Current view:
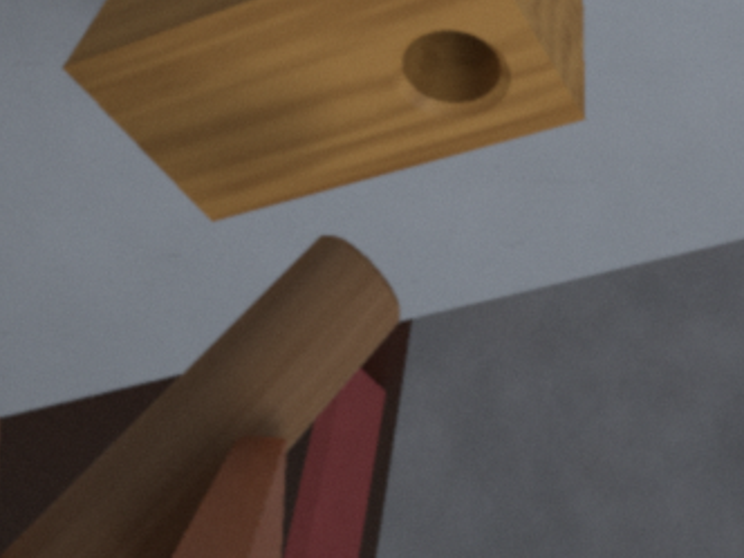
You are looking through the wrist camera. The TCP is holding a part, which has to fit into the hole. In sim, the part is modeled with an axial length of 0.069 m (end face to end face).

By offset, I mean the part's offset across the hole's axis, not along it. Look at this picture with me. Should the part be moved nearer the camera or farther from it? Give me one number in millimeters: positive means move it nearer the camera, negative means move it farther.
+2 mm
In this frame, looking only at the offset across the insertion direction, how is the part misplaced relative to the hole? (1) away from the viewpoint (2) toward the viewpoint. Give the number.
1
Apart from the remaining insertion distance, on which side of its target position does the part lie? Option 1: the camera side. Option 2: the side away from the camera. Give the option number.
2
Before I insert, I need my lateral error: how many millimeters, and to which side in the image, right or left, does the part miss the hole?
8 mm, left
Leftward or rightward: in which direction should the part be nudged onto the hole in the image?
Rightward
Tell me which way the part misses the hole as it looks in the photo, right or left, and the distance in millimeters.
Left, 8 millimeters
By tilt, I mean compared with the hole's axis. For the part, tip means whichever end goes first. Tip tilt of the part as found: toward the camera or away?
As found, the tip is tilted 12° toward the camera.
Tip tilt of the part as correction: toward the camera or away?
As correction, the tip should be tilted 12° away from the camera.
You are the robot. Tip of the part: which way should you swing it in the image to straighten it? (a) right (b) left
b
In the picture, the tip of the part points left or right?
right
